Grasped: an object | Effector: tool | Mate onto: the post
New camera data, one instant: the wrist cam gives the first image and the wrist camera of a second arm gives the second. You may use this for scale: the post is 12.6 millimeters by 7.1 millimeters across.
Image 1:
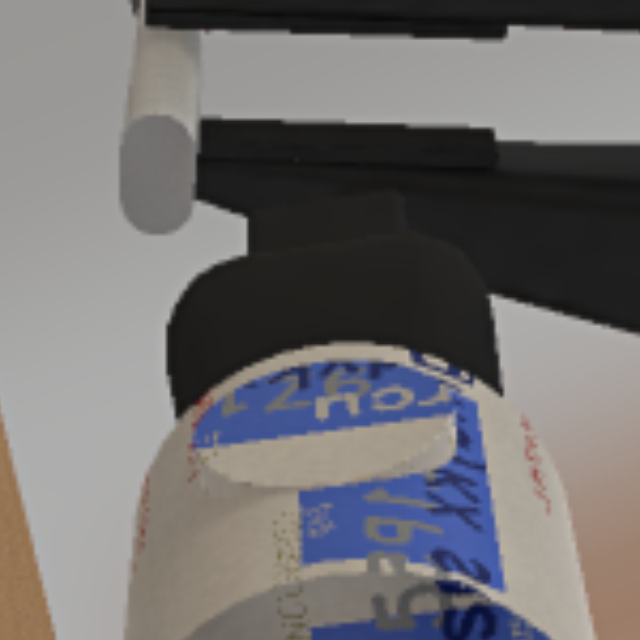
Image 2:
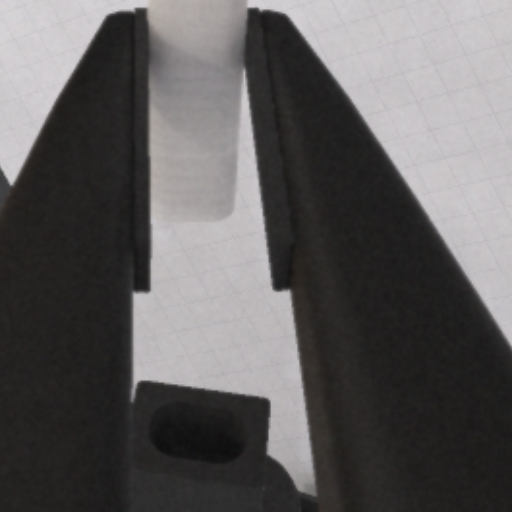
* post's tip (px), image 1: (157, 175)
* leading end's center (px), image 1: (339, 296)
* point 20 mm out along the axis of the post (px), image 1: (148, 260)
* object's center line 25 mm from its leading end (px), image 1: (346, 430)
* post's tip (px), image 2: (190, 202)
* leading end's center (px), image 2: (197, 431)
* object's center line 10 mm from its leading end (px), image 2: (195, 478)
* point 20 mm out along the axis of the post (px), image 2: (187, 302)
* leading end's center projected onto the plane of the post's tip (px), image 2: (203, 304)
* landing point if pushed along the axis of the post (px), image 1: (333, 188)
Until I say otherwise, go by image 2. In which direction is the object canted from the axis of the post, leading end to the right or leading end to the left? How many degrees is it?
0 deg
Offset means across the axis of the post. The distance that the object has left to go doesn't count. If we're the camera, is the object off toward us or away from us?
toward us
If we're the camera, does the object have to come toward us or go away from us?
away from us
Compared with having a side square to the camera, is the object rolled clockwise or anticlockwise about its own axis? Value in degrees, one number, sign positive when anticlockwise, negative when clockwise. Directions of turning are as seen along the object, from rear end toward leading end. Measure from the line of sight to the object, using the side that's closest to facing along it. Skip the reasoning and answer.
5
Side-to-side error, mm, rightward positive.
2 mm
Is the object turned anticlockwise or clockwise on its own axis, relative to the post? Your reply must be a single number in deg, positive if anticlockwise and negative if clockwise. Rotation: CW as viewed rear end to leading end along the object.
10
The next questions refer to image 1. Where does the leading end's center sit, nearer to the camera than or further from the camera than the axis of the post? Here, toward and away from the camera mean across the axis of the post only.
further
